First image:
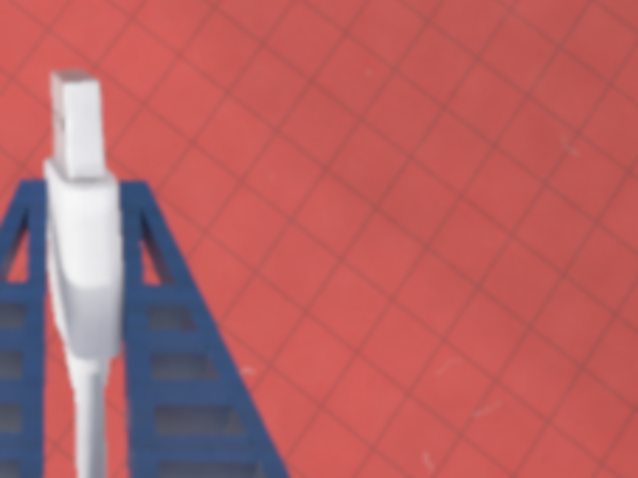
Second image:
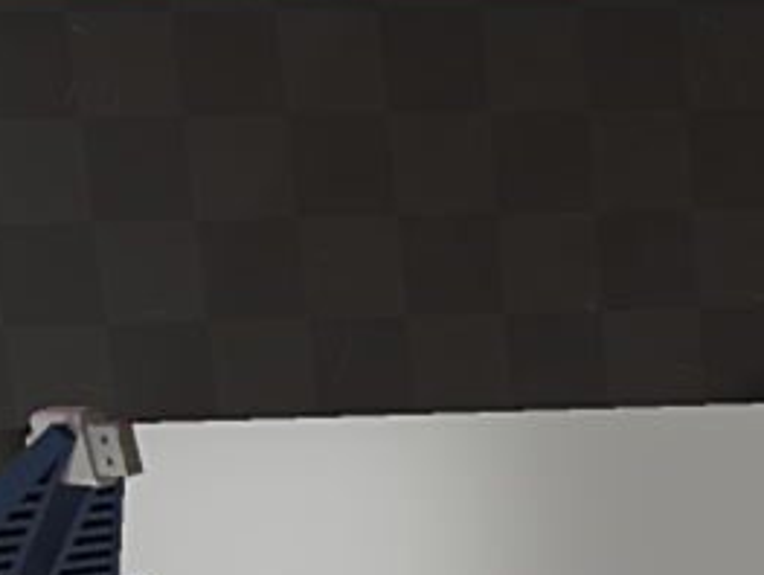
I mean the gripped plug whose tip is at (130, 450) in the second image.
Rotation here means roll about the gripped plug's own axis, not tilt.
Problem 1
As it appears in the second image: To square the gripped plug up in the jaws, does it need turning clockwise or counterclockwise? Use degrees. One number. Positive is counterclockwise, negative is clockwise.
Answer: -9
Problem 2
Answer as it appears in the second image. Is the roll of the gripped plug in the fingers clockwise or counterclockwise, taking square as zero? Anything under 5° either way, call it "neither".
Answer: Counterclockwise
